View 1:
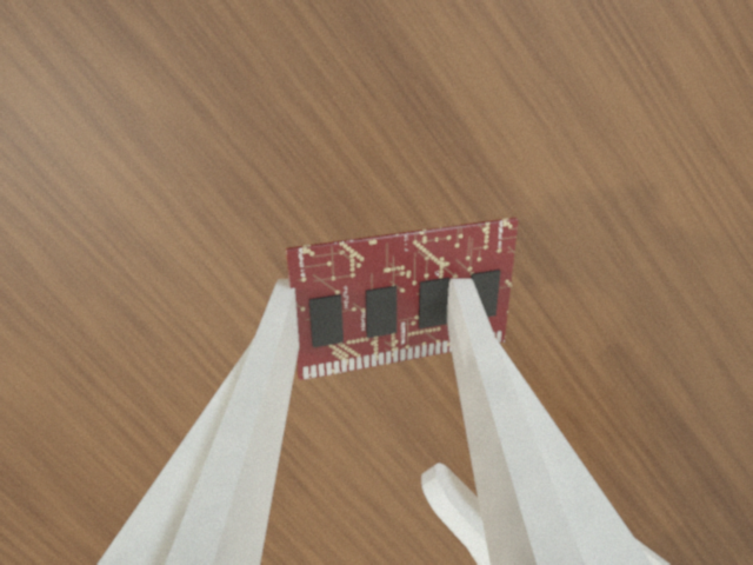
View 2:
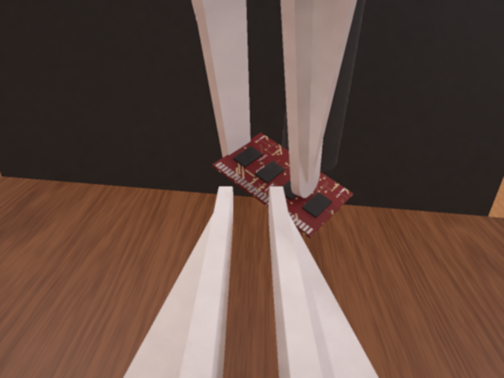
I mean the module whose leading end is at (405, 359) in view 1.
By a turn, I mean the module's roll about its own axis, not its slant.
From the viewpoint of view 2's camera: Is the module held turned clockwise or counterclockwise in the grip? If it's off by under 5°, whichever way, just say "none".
clockwise
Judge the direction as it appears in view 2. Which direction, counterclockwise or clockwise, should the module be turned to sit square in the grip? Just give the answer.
counterclockwise
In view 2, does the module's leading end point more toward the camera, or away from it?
toward
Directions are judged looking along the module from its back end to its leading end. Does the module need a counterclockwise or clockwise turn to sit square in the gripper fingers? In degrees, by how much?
clockwise, 17°
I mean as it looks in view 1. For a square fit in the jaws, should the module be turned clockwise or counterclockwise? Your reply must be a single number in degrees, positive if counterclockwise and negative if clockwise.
-17
